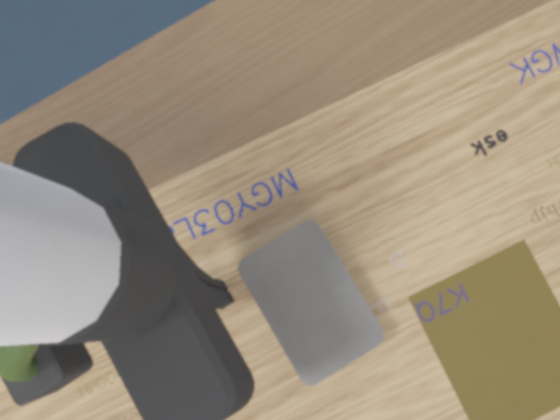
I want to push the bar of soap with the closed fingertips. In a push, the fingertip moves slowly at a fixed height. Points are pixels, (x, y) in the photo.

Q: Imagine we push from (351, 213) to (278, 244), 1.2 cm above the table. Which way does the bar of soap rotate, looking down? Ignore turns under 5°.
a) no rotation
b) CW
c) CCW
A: c
